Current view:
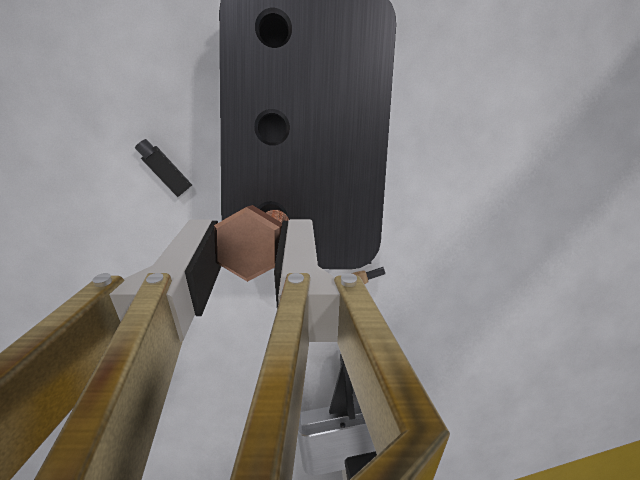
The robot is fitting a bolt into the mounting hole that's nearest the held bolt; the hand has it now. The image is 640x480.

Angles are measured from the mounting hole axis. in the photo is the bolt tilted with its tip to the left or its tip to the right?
right
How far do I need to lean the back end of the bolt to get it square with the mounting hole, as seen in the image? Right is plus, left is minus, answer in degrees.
9°
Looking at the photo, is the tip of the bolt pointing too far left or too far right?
It's pointing too far right.
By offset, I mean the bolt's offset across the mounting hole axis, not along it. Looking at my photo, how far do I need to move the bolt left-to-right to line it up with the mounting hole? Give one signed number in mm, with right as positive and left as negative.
-4.0 mm
